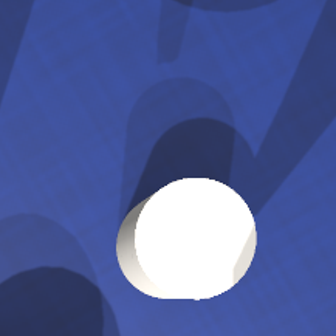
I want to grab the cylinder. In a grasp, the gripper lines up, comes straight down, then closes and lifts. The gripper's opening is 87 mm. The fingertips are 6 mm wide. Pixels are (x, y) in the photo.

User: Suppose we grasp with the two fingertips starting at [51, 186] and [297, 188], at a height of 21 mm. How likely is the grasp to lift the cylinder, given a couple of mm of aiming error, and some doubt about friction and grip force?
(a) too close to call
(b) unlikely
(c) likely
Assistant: b
